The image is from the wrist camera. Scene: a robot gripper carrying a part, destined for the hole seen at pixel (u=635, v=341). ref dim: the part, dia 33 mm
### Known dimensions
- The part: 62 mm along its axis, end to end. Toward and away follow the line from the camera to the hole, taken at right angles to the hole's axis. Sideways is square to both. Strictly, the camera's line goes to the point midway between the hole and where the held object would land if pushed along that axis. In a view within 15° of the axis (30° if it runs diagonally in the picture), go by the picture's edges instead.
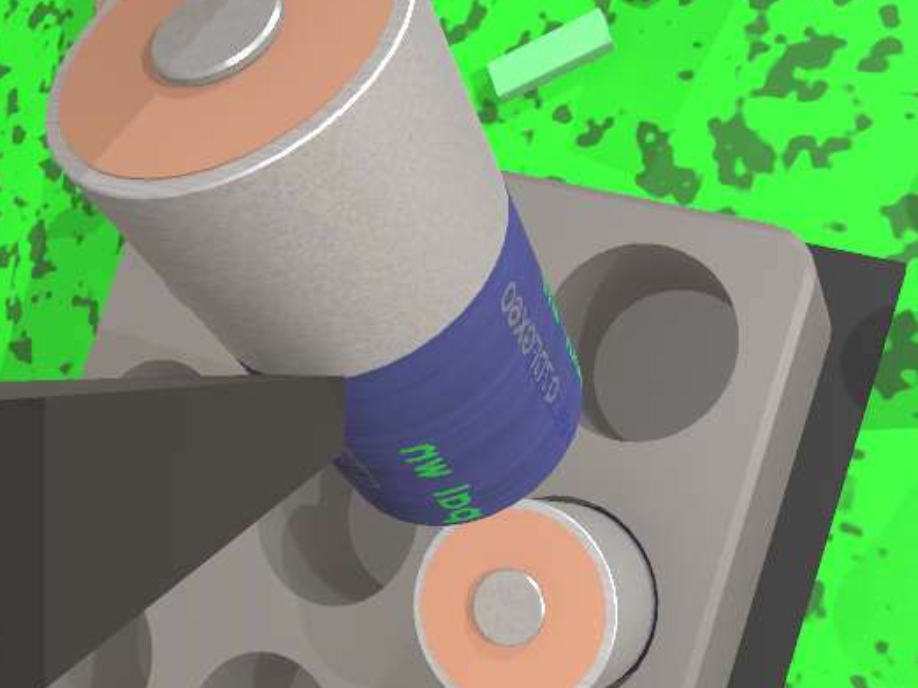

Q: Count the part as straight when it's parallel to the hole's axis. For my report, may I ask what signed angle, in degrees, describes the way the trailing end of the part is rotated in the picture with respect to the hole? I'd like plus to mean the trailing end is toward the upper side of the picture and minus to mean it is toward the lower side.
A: +20.8°
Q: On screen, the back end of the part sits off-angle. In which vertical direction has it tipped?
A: Up
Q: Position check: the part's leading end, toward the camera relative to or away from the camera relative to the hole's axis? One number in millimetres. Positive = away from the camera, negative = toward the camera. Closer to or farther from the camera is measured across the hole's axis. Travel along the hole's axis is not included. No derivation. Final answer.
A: +1.2
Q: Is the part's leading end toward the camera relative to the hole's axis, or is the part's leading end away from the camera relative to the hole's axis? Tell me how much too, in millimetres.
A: 1.2 mm away
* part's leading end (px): (456, 406)
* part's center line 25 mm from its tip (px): (385, 294)
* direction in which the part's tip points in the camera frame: [0.31, 0.53, 0.79]
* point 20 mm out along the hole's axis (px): (606, 318)
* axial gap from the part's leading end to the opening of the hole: 53.9 mm
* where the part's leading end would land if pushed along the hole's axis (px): (575, 442)
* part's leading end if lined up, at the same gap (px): (538, 266)
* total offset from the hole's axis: 20.6 mm
